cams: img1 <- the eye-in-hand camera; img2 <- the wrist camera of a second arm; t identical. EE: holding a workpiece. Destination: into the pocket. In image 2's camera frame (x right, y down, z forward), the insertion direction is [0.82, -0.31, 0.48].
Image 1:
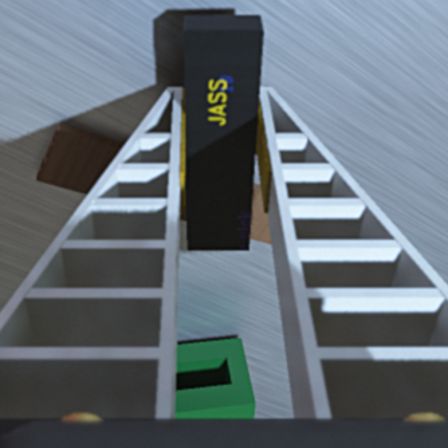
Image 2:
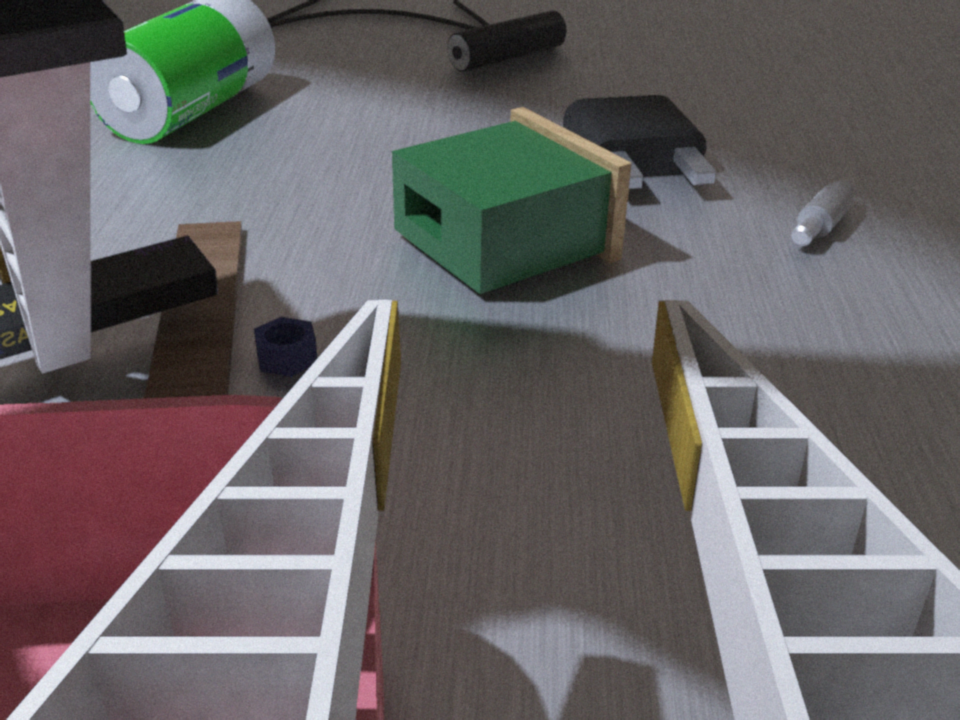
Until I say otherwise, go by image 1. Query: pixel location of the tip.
[217, 240]

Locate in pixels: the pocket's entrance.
[201, 373]

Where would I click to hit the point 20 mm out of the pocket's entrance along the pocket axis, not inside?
[201, 332]

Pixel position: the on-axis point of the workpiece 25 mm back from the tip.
[219, 163]

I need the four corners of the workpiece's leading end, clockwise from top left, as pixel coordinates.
[187, 230], [247, 230], [249, 251], [186, 251]

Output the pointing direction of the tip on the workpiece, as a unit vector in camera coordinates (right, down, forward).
[0.00, 0.82, 0.57]

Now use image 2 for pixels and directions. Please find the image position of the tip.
[203, 264]

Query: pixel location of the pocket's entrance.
[422, 212]

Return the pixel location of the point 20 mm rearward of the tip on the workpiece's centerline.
[118, 288]

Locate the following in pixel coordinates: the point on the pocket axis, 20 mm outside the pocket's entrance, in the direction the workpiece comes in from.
[353, 232]

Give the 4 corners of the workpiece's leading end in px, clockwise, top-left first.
[188, 234], [216, 269], [218, 294], [191, 259]

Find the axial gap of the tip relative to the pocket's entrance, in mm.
57

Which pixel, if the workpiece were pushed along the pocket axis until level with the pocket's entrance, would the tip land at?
[414, 205]

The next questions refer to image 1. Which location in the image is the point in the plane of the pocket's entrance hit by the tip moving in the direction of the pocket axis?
[213, 373]

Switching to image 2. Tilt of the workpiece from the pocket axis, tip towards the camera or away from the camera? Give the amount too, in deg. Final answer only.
0°

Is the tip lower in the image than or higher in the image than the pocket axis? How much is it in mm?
2 mm higher

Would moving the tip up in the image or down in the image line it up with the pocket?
Down

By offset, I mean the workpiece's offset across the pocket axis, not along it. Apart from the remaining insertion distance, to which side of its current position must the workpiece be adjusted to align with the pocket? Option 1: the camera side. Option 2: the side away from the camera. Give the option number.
1

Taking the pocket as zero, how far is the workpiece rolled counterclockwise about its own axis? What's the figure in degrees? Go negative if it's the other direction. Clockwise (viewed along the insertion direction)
-7

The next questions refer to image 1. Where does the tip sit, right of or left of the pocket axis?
Right

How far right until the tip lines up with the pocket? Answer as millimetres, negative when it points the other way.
-4
